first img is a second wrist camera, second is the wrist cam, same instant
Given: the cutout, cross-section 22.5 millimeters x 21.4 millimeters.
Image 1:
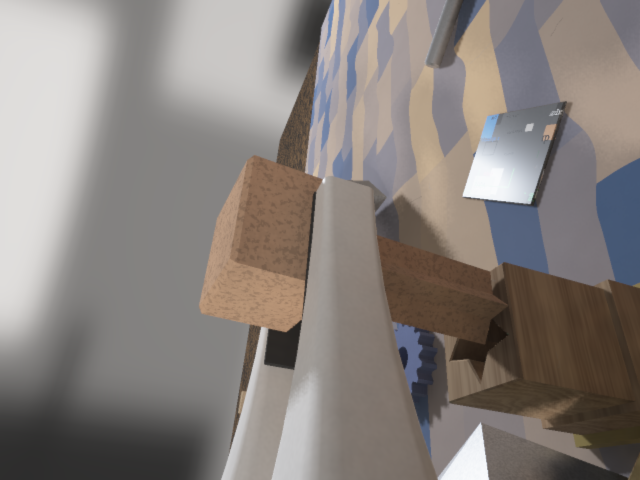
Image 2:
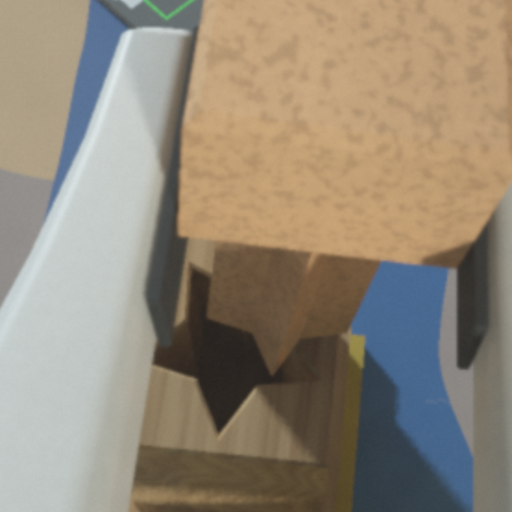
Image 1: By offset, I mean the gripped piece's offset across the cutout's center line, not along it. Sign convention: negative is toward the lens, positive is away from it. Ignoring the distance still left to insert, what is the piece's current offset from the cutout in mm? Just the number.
-2.5

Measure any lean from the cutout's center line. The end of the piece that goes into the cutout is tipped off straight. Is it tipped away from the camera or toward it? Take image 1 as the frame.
away

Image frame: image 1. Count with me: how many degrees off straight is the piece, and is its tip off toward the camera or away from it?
5.7 degrees, away from the camera.

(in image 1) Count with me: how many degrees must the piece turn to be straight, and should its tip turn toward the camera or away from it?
5.7 degrees, toward the camera.

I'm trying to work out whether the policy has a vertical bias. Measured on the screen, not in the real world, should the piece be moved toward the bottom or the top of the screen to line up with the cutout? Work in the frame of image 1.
Bottom

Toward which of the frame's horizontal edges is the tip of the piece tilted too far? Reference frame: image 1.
Toward the bottom edge

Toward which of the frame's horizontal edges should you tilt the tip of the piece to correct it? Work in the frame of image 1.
Toward the top edge
